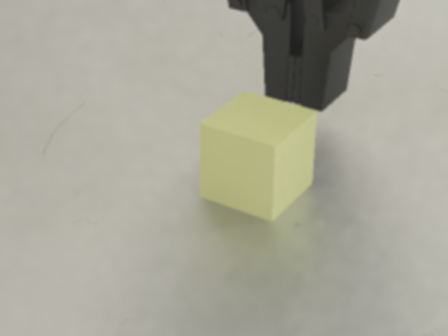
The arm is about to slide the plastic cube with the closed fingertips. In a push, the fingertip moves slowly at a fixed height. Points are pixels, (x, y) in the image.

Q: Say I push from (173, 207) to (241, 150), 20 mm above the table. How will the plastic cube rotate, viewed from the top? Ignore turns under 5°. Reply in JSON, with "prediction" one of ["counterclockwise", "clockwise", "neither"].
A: {"prediction": "neither"}
